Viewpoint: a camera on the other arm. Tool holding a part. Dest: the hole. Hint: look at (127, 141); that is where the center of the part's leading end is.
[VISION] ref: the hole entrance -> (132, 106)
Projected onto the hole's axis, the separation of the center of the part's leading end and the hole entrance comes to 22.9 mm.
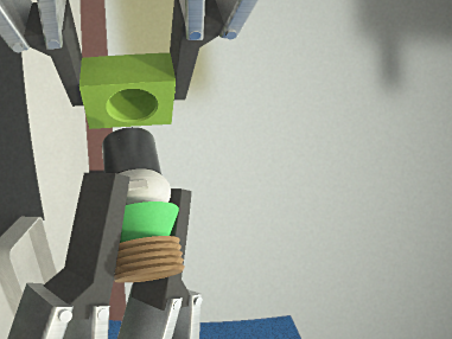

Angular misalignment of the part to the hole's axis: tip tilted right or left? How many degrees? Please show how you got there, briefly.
Tip at (127, 141)
50 mm back along its center line: (144, 247)
If it were straight, that would be at (132, 247)
The difference has a component of 11.9 px right
At about 2.56 px/mm, that's 11.9 / 2.56 = 4.6 mm
Its back end leans asin(4.6 / 50) = 5° that way, so its tip points left
So: left, 5 deg
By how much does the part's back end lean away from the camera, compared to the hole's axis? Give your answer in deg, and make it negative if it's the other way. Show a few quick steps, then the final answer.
Tip at (127, 141)
50 mm back along its center line: (144, 247)
If it were straight, that would be at (132, 247)
The difference has a component of 1.2 px farther from the camera
At about 0.64 px/mm, that's 1.2 / 0.64 = 1.9 mm
Its back end leans asin(1.9 / 50) = 2° that way, so its tip points closer to the camera
So: 2
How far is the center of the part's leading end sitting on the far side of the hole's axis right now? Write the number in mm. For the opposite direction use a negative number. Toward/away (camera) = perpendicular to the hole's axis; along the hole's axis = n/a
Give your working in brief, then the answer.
Tip at (127, 141), hole at (132, 106)
Gap along the axis ≈ 22.9 mm
Pushed straight in, it lands at (126, 104)
Its miss has a component of 2.7 px closer to the camera
Scale that way ≈ 1.28 px/mm
Offset = 2.7 / 1.28 = 2.1 mm
So: -2.1
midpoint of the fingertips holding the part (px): (140, 182)
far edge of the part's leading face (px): (128, 154)
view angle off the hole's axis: 50 deg
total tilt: 6 deg
